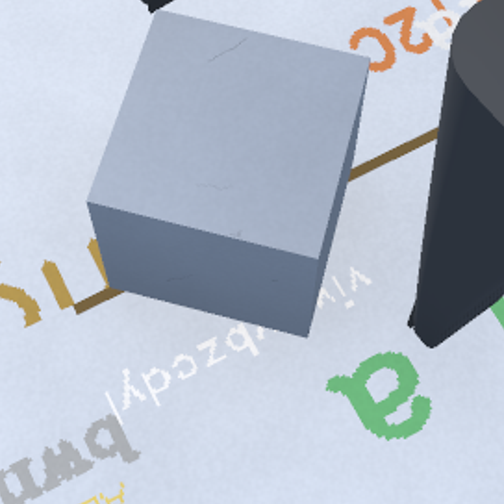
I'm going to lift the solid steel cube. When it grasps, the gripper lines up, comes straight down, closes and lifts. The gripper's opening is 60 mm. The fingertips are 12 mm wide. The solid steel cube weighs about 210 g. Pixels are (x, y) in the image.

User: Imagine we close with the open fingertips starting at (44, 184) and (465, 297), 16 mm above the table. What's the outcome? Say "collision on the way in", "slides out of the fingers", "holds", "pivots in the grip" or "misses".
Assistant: holds
